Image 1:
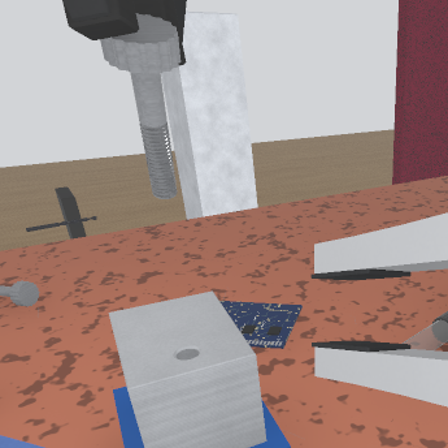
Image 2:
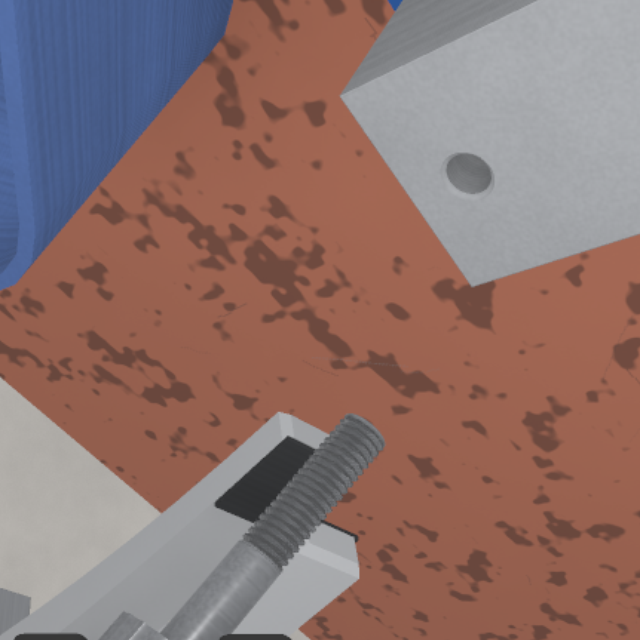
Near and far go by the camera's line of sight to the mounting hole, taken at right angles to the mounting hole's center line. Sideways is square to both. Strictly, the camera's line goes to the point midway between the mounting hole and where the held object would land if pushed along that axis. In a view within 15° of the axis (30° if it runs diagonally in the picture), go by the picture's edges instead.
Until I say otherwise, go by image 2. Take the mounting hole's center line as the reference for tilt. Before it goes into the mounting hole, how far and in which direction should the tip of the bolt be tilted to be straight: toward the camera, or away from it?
17° away from the camera
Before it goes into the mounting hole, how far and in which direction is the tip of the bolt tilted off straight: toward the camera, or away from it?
17° toward the camera
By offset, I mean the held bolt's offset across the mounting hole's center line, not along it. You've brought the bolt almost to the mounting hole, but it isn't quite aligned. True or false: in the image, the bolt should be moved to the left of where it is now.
True
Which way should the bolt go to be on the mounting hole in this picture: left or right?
left
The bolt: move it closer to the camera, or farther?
Closer
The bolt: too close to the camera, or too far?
Too far
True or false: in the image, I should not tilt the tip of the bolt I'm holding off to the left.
False
